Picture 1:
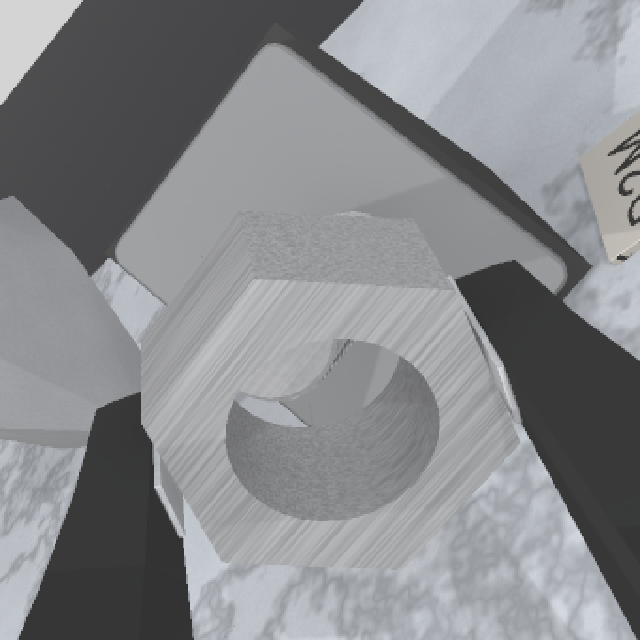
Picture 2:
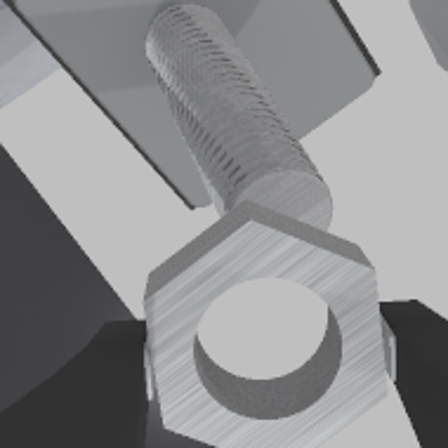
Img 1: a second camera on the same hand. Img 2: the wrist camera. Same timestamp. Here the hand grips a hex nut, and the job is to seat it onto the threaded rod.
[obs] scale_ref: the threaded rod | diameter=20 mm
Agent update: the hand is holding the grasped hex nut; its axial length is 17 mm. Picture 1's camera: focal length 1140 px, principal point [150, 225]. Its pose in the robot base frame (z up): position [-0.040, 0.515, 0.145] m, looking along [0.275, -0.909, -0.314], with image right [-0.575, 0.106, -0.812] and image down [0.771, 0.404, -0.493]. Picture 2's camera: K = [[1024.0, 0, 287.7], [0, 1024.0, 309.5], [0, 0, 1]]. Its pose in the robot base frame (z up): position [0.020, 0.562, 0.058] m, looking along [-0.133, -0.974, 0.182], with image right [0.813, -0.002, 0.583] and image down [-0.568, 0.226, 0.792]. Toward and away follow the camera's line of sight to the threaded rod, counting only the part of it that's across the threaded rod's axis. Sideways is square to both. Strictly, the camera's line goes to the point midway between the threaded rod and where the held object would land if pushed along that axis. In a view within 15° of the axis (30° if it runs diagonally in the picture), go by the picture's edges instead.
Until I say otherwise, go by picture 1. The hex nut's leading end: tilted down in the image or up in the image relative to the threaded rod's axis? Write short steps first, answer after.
Leading end at [307, 347]
10 mm back along its center line: [321, 395]
If it were straight, that would be at [288, 366]
The difference has a component of 28.3 px down in the image
At about 9.59 px/mm, that's 28.3 / 9.59 = 3.0 mm
Its back end leans asin(3.0 / 10) = 17° that way, so its leading end points up in the image
Answer: Up

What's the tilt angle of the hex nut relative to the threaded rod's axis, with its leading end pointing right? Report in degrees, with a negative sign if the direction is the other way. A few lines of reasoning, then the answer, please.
Leading end at [307, 347]
10 mm back along its center line: [321, 395]
If it were straight, that would be at [288, 366]
The difference has a component of 31.1 px right
At about 9.71 px/mm, that's 31.1 / 9.71 = 3.2 mm
Its back end leans asin(3.2 / 10) = 19° that way, so its leading end points left
Answer: -19

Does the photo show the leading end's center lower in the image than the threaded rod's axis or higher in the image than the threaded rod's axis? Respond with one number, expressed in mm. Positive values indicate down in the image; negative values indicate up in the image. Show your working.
Leading end at [307, 347], threaded rod at [266, 331]
Gap along the axis ≈ 25.3 mm
Pushed straight on, it lands at [344, 309]
Its miss has a component of 26.8 px up in the image
Scale that way ≈ 7.42 px/mm
Offset = 26.8 / 7.42 = 3.6 mm
Answer: -3.6
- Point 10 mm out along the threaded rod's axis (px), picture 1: [248, 346]
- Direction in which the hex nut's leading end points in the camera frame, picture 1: [-0.01, -0.39, 0.92]
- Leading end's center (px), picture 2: [261, 316]
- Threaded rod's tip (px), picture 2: [282, 219]
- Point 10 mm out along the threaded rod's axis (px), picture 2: [299, 251]
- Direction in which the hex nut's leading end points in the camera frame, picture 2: [-0.08, -0.27, 0.96]
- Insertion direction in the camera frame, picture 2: [-0.30, -0.60, 0.74]
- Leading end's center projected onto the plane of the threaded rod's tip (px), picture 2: [221, 228]
